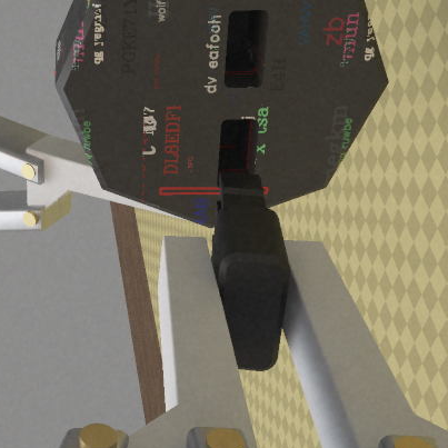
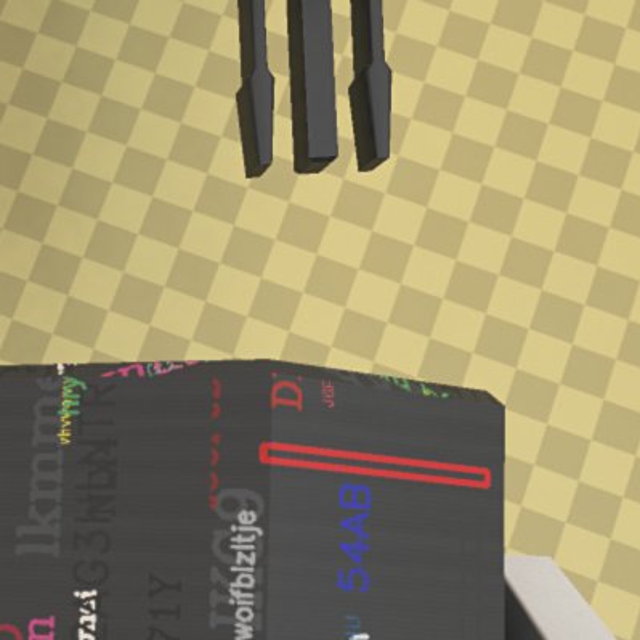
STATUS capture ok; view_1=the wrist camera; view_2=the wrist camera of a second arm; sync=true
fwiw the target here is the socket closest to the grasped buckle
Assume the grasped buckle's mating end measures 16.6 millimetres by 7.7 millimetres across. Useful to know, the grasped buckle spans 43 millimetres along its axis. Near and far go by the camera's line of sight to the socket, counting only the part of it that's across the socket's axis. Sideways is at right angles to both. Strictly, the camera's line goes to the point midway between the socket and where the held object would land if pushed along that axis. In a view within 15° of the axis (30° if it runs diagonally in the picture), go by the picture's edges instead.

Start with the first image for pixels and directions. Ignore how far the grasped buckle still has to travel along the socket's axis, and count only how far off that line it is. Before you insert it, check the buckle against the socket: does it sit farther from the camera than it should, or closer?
Closer
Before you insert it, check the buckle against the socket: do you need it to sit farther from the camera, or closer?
Farther
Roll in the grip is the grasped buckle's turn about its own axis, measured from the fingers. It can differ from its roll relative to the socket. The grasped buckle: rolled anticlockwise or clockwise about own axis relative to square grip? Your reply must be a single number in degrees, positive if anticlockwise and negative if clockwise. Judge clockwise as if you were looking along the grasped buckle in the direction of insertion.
0
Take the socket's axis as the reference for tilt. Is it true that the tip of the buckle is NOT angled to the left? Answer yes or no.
yes
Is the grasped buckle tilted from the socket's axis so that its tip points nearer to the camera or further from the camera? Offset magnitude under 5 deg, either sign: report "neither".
further
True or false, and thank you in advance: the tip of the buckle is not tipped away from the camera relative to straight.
False
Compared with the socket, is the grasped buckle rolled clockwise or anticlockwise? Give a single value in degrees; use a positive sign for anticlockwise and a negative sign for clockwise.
-3
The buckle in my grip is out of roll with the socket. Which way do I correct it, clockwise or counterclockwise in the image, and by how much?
Counterclockwise, by 3°.
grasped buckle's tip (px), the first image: [235, 208]
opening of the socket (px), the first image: [237, 154]
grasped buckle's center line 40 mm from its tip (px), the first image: [248, 306]
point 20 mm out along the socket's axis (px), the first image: [252, 196]
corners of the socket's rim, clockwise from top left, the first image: [221, 119], [259, 119], [253, 189], [216, 189]
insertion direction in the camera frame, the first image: [0.04, -0.46, 0.88]
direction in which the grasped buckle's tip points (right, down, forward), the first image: [0.15, -0.38, 0.92]
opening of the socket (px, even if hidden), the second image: [319, 427]
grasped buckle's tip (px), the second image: [315, 168]
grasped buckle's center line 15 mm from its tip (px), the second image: [309, 41]
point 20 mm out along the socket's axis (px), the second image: [323, 262]
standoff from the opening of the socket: 29.9 mm
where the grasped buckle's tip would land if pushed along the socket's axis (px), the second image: [310, 420]
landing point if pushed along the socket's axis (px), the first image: [215, 144]
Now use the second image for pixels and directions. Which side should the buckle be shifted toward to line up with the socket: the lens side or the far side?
the far side
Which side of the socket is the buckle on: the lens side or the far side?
the lens side
